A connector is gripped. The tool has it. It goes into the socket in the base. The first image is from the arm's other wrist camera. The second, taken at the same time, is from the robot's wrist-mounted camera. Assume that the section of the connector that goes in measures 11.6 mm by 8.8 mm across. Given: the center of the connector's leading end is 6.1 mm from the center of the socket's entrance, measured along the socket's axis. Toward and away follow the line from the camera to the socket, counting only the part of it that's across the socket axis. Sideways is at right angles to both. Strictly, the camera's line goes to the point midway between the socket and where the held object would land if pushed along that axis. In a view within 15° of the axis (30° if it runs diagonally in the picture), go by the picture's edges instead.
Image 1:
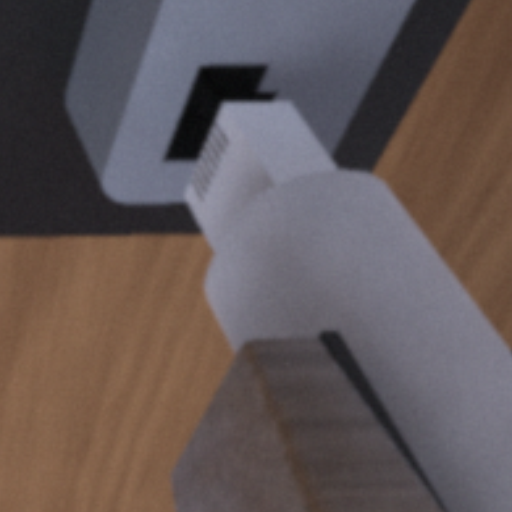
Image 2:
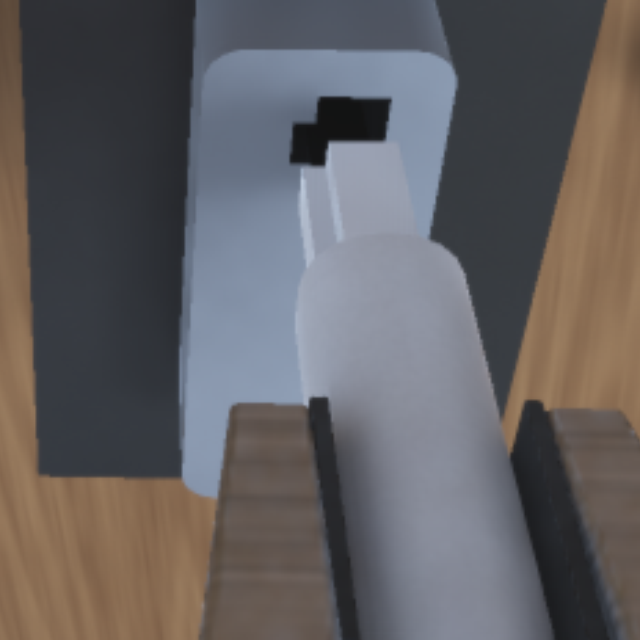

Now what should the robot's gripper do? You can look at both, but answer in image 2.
It's lined up and straight, so slide it straight in.
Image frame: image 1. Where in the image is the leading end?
[233, 148]
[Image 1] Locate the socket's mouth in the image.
[213, 114]
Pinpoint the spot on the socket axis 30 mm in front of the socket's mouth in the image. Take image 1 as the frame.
[334, 310]
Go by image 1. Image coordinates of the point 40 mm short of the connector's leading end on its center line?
[422, 457]
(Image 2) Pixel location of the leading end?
[356, 185]
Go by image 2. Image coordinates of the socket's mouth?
[348, 143]
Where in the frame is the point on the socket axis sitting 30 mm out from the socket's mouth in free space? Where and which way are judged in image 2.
[391, 381]
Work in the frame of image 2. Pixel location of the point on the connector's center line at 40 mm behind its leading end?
[422, 552]
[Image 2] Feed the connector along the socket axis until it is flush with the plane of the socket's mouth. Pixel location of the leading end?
[349, 143]
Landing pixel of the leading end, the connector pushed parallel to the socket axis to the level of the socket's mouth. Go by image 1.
[213, 115]
